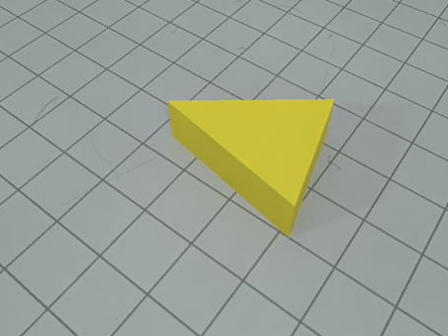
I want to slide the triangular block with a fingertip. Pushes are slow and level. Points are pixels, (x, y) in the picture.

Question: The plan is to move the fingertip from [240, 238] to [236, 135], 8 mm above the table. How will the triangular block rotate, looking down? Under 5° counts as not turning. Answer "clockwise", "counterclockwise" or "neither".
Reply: clockwise
